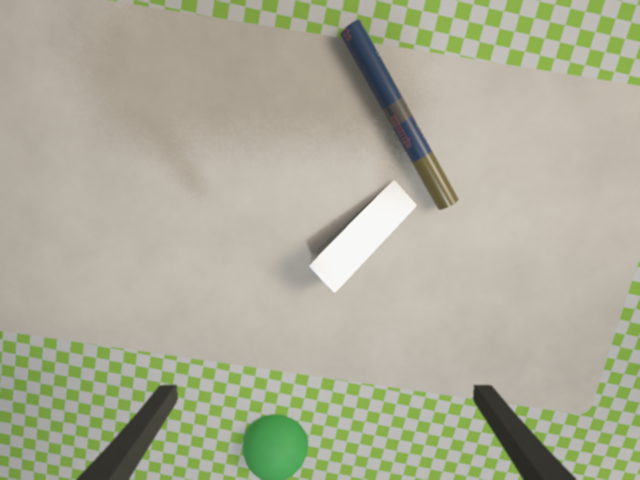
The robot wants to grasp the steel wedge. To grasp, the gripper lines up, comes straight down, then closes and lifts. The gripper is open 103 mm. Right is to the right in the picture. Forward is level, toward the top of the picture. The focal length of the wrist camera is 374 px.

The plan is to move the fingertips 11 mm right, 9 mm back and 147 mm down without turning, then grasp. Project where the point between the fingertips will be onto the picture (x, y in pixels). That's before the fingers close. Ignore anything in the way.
[338, 287]

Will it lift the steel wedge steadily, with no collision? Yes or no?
No
